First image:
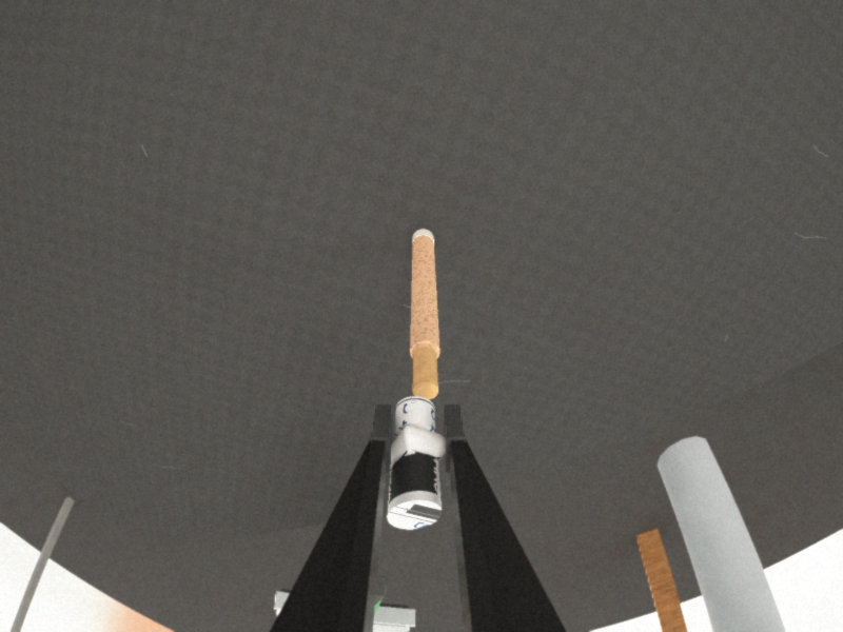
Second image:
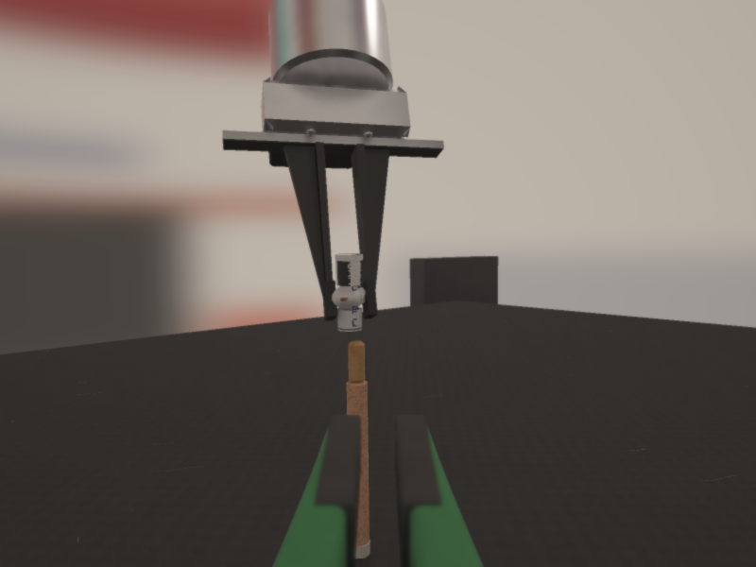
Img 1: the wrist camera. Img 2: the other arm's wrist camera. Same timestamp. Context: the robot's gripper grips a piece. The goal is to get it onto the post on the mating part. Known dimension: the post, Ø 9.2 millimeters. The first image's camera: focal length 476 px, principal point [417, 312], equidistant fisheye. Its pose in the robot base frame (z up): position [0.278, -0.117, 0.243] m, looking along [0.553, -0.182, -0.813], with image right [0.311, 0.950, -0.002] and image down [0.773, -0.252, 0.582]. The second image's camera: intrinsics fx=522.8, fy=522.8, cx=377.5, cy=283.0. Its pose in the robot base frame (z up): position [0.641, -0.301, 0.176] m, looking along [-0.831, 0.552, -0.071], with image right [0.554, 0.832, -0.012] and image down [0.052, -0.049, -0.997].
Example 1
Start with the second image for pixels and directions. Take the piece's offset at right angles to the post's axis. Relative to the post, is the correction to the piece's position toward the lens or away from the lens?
Away from the lens
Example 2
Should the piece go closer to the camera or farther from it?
Farther
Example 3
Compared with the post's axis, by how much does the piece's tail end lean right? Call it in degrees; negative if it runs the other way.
0
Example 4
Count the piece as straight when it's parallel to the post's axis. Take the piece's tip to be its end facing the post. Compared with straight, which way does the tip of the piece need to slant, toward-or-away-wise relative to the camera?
Toward the camera
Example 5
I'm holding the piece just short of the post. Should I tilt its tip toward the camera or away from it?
Toward the camera.
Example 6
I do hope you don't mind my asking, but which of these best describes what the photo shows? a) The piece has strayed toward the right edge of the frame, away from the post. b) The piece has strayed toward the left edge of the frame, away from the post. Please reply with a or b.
b
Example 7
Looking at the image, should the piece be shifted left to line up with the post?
No
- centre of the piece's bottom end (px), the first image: [415, 408]
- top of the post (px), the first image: [425, 394]
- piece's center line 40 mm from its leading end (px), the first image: [414, 510]
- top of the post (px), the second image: [356, 341]
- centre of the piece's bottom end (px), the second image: [349, 329]
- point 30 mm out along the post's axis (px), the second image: [355, 287]
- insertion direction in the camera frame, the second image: [0.01, 1.00, 0.07]
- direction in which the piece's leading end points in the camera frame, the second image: [0.00, 0.99, 0.11]
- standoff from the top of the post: 6.8 mm
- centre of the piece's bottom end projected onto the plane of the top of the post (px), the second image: [349, 341]
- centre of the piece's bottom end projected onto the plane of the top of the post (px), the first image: [415, 394]
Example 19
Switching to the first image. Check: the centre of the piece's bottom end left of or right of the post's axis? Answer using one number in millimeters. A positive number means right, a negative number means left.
-3.6
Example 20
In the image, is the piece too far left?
Yes
